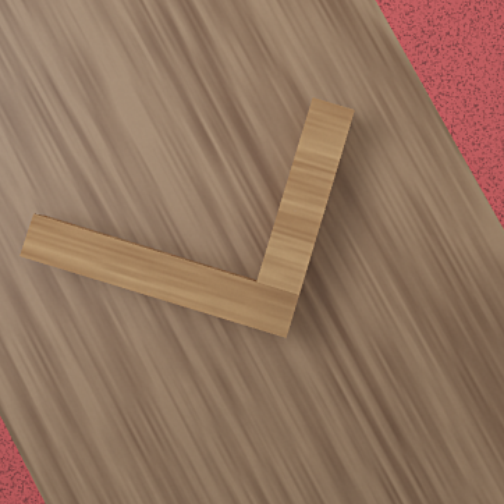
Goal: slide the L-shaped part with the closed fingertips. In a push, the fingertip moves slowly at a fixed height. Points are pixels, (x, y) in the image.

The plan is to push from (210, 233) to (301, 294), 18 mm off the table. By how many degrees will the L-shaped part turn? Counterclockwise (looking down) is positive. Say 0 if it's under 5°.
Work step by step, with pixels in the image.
In the image, it goes mostly right.
The center of mass is at (221, 242).
The push's line passes through the center of mass.
Pushing right, through the center of mass, slides it with almost no turn.
Answer: 0
